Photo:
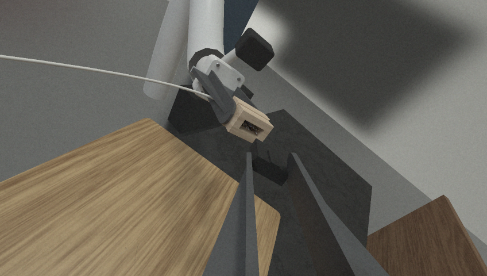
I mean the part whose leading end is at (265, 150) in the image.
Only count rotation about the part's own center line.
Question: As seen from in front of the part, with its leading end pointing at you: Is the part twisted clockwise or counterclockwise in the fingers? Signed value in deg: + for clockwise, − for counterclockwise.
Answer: -32
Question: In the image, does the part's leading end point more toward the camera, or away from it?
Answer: Away
